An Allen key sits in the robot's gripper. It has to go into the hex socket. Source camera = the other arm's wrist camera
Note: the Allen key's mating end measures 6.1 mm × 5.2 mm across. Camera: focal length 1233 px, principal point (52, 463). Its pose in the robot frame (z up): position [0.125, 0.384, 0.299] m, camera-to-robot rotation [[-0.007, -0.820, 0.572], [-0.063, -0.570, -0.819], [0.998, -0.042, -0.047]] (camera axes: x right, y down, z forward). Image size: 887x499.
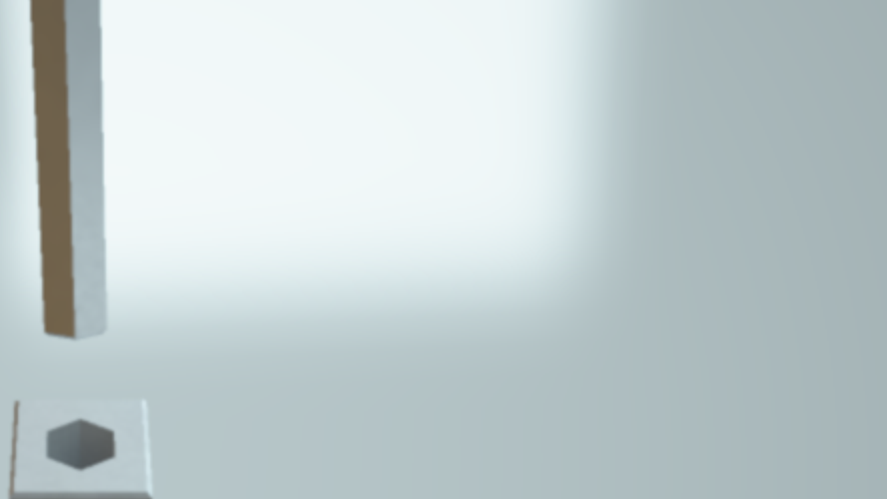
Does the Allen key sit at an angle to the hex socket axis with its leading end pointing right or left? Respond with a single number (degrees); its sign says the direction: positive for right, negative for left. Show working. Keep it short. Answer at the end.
Leading end at (75, 329)
20 mm back along its center line: (68, 82)
If it were straight, that would be at (74, 105)
The difference has a component of 6.8 px left
At about 13.37 px/mm, that's 6.8 / 13.37 = 0.5 mm
Its rear end leans asin(0.5 / 20) = 1° that way, so its leading end points right
Answer: 1

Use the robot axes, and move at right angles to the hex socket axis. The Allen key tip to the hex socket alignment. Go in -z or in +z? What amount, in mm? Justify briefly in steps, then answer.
Move right ≈ 0.4 mm, along [-0.02, -0.04, 1.00]
Move away from the camera ≈ -4.3 mm, along [0.97, -0.23, 0.01]
z: 0.4 × 1.0 + -4.3 × 0.01 = 0.4 mm
Answer: +z, 0.4 mm

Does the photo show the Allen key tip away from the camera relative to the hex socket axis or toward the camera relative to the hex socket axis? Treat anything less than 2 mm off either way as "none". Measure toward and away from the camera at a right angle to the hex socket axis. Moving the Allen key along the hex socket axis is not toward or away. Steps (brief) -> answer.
Leading end at (75, 329), hex socket at (80, 444)
Gap along the axis ≈ 9.1 mm
Pushed straight in, it lands at (76, 412)
Its miss has a component of 31.6 px away from the camera
Scale that way ≈ 7.43 px/mm
Offset = 31.6 / 7.43 = 4.3 mm
Answer: away

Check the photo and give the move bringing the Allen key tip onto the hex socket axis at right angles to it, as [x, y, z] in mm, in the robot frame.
[-4.2, 0.9, 0.3]

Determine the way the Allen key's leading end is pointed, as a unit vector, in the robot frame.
[-0.48, -0.88, -0.02]

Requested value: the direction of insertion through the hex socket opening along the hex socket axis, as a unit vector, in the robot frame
[-0.23, -0.97, -0.05]

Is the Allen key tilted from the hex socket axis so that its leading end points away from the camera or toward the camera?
toward

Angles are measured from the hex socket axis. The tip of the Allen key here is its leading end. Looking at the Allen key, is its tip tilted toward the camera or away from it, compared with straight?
toward
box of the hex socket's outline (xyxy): [46, 420, 115, 469]
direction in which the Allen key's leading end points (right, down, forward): [0.04, 0.90, 0.44]
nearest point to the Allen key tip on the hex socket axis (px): (80, 360)
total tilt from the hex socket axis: 16°
